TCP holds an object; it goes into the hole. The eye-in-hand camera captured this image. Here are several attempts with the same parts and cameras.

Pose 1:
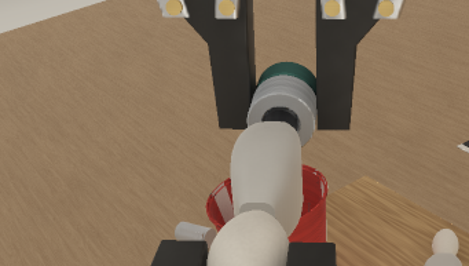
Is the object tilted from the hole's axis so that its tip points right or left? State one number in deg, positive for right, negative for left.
0.0

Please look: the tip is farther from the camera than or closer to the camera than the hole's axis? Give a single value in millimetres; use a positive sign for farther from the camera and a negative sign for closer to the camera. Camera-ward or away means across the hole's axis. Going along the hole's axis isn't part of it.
0.0
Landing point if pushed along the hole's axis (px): (280,124)
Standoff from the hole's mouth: 0.1 mm

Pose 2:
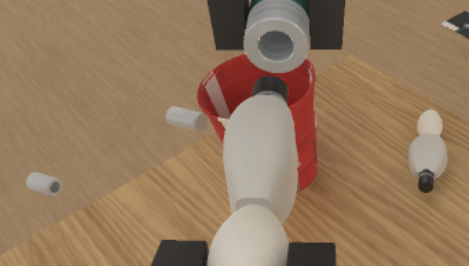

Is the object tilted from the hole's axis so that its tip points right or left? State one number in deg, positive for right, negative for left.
-0.1

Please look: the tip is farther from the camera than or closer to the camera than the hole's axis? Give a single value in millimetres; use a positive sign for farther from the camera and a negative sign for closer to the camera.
-0.1
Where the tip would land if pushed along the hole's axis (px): (276,46)
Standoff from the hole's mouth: 21.2 mm

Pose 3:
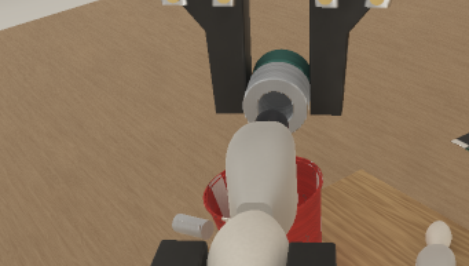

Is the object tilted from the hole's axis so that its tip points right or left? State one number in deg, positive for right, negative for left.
-2.3

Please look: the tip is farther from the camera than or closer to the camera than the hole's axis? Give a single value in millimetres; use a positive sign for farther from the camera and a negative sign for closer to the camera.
0.0
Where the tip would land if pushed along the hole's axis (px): (275,108)
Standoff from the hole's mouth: 9.6 mm

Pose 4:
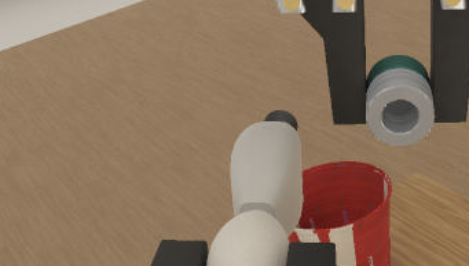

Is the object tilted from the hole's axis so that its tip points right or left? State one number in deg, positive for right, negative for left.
0.0

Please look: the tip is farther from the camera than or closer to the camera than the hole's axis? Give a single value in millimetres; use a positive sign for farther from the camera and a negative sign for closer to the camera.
+5.2
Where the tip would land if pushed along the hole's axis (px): (280,124)
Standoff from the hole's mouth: 0.1 mm

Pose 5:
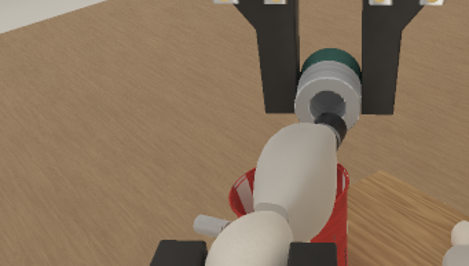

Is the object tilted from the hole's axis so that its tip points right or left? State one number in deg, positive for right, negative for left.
+13.3

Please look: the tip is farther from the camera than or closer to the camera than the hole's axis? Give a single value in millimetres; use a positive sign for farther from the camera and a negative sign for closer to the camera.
+1.3
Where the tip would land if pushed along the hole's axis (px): (332,112)
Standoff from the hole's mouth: 8.8 mm

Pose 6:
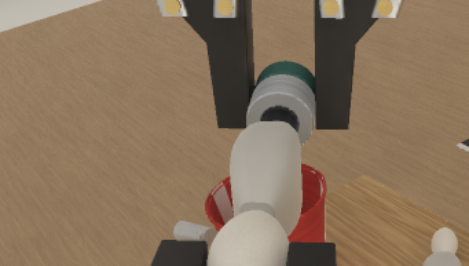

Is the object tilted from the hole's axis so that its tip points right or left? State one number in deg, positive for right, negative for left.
-0.1

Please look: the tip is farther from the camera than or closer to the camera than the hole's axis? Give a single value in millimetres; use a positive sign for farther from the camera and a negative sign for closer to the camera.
0.0
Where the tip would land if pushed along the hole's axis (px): (280,123)
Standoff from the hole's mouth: 0.2 mm

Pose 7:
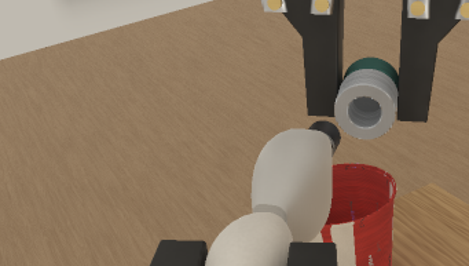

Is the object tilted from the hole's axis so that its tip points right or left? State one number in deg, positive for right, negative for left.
+6.0

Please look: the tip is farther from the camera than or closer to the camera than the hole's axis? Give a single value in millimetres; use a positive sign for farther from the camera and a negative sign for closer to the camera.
-0.8
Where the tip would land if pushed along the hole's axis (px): (335,101)
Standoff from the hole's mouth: 22.4 mm

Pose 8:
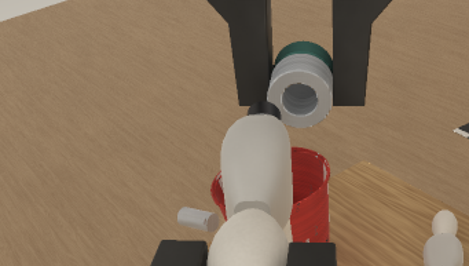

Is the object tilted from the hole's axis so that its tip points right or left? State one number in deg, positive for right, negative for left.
-3.5
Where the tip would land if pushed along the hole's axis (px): (268,96)
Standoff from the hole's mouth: 11.9 mm
